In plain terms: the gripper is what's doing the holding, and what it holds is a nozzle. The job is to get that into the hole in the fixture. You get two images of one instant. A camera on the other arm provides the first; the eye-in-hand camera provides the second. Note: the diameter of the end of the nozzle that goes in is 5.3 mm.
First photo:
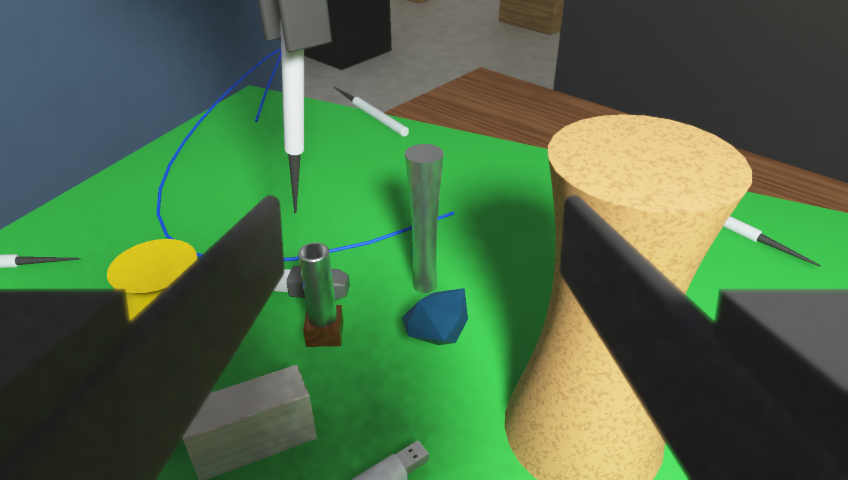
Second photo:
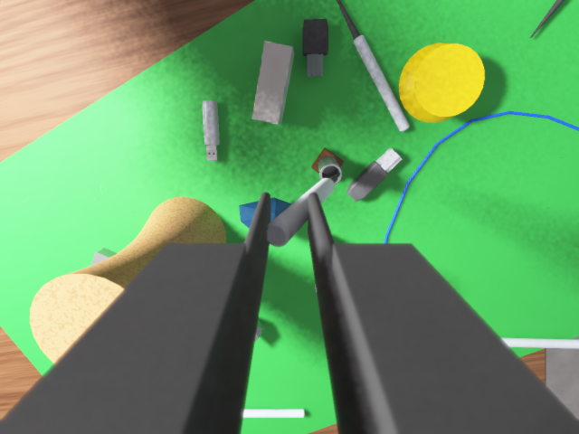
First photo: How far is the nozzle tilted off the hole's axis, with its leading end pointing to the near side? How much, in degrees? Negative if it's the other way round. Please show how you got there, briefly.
If it were straight, the nozzle would be seen about 56° from end-on
It's seen about 44° from end-on
Its back end leans 56 - 44 = 12° to the near side, so its leading end points to the far side
Final answer: -12

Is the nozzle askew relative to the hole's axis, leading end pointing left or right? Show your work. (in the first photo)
Leading end at [295, 212]
50 mm back along its center line: [293, 124]
If it were straight, that would be at [279, 110]
The difference has a component of 12.3 px right
At about 2.56 px/mm, that's 12.3 / 2.56 = 4.8 mm
Its back end leans asin(4.8 / 50) = 6° that way, so its leading end points left
Final answer: Left

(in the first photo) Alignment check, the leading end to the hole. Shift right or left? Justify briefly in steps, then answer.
Leading end at [295, 212], hole at [313, 251]
Gap along the axis ≈ 21.9 mm
Pushed straight in, it lands at [301, 251]
Its miss has a component of 12.0 px left
Scale that way ≈ 2.16 px/mm
Offset = 12.0 / 2.16 = 5.6 mm
Final answer: Right
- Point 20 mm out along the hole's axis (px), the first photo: [308, 216]
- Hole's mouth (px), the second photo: [331, 174]
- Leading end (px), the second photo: [339, 173]
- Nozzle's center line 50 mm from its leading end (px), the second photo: [321, 191]
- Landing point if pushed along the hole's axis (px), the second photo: [336, 167]

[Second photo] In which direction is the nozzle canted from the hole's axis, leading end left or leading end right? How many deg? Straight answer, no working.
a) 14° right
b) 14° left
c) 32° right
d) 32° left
a

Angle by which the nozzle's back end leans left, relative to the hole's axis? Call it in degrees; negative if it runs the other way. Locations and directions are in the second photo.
14

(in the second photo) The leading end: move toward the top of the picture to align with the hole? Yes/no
No

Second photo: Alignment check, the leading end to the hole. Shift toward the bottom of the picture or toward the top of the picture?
Down
